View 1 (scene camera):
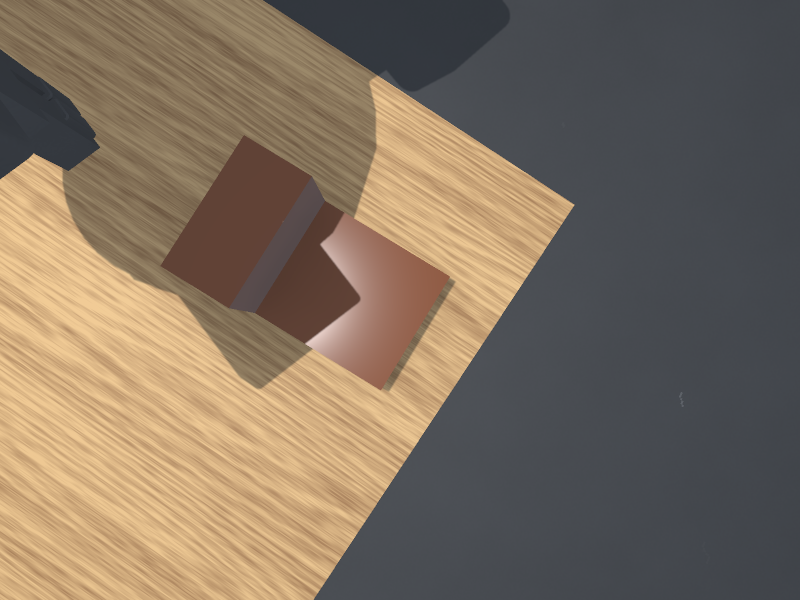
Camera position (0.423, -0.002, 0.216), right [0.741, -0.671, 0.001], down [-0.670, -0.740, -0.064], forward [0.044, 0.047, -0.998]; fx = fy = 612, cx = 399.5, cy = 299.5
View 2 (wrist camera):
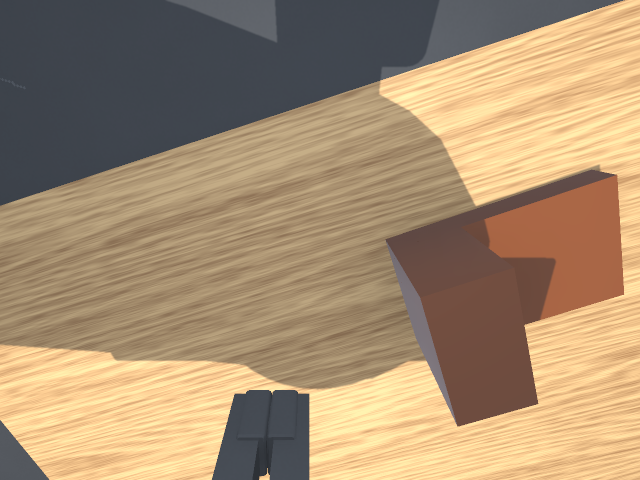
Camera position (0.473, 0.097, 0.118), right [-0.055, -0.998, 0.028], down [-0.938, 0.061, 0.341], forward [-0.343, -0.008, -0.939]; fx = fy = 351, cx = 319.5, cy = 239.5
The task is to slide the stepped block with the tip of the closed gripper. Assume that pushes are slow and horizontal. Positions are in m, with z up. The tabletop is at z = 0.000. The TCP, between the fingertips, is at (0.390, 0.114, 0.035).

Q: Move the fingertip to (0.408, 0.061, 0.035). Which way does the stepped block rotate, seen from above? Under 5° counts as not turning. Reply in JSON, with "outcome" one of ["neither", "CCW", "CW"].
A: {"outcome": "neither"}

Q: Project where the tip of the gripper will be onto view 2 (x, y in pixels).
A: (450, 347)

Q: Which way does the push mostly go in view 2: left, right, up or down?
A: right

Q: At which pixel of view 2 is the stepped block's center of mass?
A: (483, 291)

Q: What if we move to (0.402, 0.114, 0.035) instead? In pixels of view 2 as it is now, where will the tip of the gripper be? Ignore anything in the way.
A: (268, 375)

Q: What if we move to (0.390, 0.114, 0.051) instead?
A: (266, 459)
